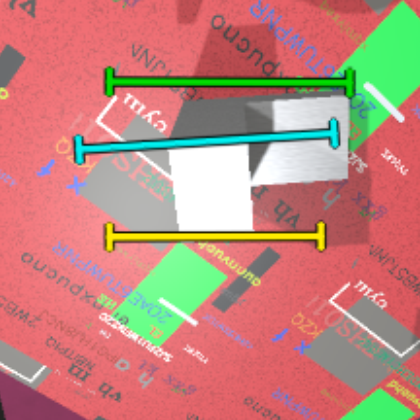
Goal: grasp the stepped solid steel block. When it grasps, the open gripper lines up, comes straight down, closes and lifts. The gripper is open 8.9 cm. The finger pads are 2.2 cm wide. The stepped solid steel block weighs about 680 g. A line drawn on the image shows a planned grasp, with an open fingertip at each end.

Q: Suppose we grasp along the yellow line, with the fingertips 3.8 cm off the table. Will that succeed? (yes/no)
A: no
